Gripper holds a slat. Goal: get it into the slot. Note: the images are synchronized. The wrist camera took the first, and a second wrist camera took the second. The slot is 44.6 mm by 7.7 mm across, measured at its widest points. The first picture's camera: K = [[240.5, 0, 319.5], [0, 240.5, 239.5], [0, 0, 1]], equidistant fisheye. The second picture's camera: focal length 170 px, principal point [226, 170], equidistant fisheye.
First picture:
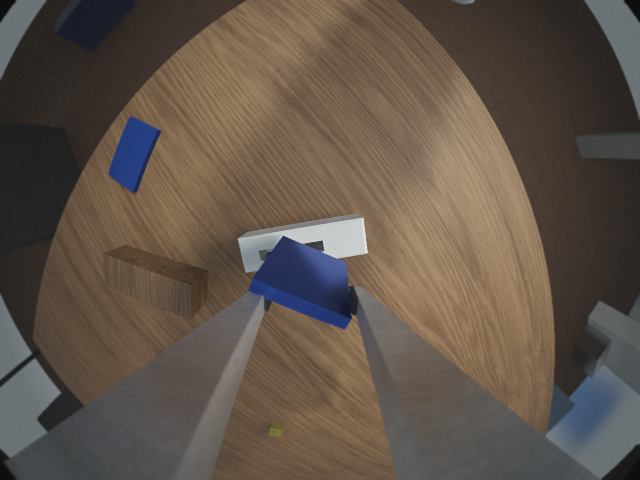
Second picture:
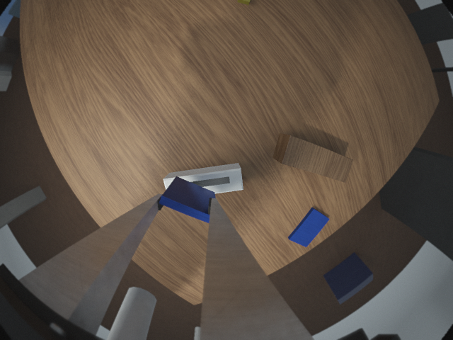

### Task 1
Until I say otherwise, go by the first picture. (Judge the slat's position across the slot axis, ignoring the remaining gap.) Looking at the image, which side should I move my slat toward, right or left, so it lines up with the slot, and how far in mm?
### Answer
Left, 14 mm
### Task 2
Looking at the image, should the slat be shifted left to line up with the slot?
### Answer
Yes
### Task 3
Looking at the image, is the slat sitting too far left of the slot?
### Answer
No
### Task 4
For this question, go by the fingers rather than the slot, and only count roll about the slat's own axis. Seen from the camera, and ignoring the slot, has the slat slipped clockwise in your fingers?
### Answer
Yes
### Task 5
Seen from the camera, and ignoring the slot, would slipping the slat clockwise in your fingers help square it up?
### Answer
No
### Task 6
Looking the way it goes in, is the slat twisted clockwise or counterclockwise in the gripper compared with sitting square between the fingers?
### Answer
It's twisted clockwise in the gripper.
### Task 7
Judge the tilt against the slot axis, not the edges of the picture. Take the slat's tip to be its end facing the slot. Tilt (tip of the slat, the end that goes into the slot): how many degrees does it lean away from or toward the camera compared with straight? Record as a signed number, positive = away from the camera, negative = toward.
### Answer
-5.4°
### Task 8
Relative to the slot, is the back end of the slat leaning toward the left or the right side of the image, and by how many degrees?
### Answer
Toward the left side, 3.2 degrees
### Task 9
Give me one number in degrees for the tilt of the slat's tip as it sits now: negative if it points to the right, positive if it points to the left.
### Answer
-3.2°
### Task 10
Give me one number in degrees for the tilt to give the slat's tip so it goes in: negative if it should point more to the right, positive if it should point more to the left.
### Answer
+3.2°
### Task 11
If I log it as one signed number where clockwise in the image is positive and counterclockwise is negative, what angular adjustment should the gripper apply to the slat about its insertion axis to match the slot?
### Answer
-32.8°
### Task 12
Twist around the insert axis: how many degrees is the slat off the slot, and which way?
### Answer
32.8°, clockwise
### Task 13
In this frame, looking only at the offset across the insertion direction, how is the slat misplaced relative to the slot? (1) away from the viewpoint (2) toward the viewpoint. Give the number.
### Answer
2
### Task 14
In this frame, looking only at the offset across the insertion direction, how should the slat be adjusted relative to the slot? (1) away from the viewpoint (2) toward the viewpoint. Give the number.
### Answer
1
